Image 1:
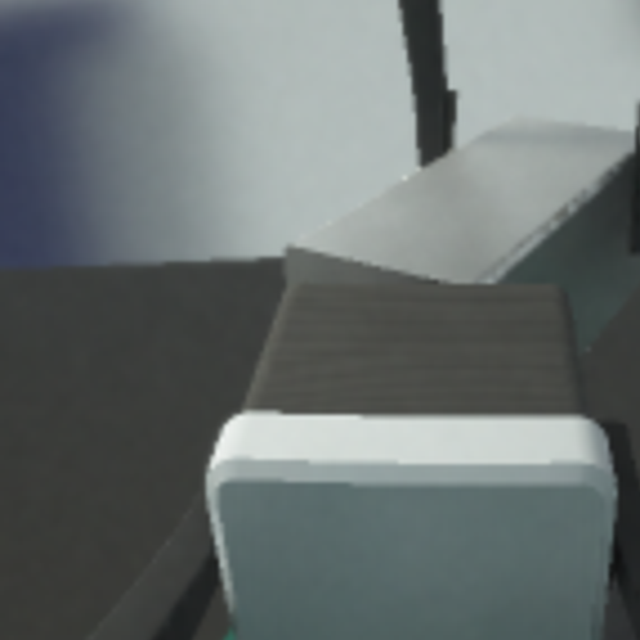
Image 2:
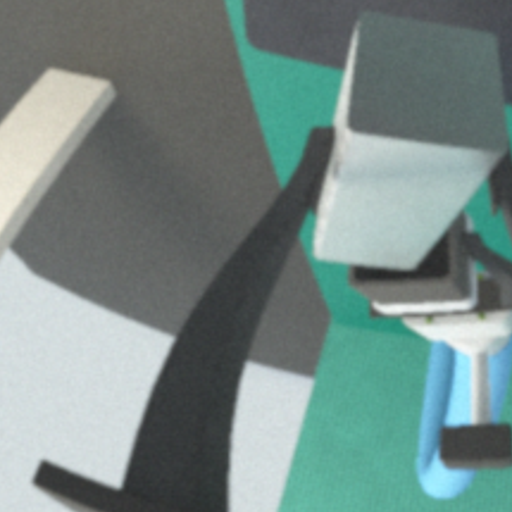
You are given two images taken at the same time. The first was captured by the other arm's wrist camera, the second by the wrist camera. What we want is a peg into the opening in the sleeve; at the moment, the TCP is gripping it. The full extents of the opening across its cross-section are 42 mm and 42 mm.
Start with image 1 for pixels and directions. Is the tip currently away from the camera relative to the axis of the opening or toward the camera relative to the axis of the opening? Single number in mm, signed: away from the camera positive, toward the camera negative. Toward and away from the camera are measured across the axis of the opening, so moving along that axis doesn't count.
3.6
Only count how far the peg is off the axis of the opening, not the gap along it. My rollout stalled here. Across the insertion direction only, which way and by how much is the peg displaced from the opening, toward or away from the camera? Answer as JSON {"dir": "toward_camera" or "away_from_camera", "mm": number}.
{"dir": "away_from_camera", "mm": 3.6}
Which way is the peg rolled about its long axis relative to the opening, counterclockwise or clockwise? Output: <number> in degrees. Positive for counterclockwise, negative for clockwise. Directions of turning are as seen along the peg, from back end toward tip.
-0.4
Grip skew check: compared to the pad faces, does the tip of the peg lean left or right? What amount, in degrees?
Left, 15.6 degrees
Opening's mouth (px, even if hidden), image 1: [428, 404]
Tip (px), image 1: [378, 366]
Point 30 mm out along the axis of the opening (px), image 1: [434, 319]
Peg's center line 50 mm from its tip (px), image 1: [496, 267]
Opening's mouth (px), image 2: [401, 235]
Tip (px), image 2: [367, 218]
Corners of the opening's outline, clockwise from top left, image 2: [358, 195], [447, 188], [450, 277], [353, 281]
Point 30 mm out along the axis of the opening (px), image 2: [381, 210]
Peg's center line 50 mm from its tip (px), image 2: [391, 164]
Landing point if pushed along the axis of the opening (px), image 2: [379, 231]
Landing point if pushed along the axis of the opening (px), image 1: [371, 415]
